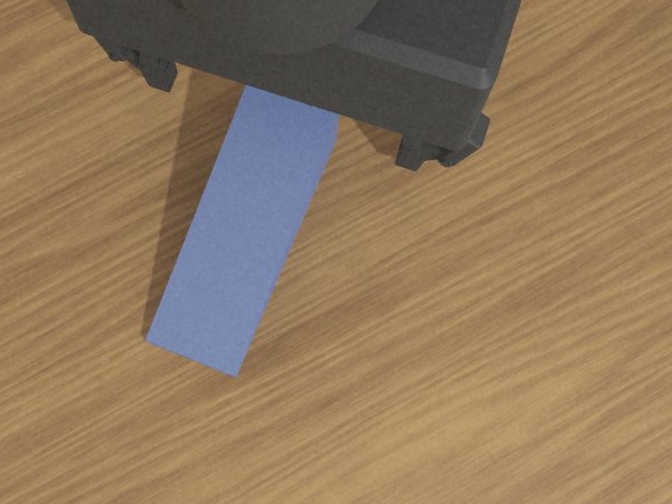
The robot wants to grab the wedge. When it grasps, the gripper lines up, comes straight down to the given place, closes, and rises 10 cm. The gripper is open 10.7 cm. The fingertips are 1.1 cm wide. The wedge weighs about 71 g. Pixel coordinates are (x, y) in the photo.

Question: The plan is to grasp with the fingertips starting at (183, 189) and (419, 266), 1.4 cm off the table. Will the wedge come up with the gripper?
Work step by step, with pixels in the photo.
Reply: Way in: clear.
The fingers overlap it by 0.5 cm from their tips.
Width at the pads: 4.2 cm
Once gripped, the pads press on it about 5° from head-on.
Weight: about 71 g
Center of mass: (257, 198), 0.8 cm horizontally from the middle of where it's gripped
The pads can hold that.
Answer: Yes.
